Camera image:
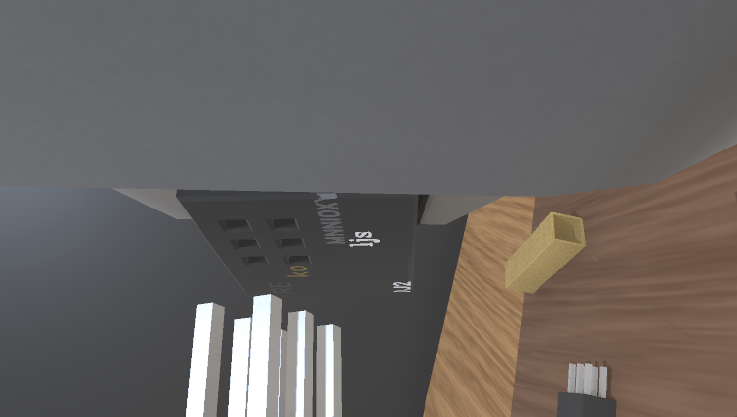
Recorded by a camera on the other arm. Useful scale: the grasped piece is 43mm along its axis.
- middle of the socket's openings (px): (268, 244)
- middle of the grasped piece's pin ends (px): (273, 316)
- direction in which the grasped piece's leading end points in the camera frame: [0.00, -0.90, 0.44]
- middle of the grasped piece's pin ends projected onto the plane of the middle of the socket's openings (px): (283, 186)

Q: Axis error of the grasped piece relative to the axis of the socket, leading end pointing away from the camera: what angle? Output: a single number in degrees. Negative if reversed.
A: -1.9

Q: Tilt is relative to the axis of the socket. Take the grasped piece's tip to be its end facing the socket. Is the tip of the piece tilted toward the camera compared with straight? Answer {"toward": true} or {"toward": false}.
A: {"toward": true}

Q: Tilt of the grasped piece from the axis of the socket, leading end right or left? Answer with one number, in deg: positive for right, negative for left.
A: -1.9

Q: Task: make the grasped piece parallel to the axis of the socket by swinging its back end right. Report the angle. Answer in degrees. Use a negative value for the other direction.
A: -1.9

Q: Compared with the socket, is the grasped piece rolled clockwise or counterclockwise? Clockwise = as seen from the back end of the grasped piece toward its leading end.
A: counterclockwise

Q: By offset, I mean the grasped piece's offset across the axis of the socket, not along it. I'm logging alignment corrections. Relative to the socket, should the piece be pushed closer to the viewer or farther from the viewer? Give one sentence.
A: It should be pushed farther from the viewer.

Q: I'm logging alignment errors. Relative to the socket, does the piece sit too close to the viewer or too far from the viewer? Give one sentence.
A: It sits too close to the viewer.
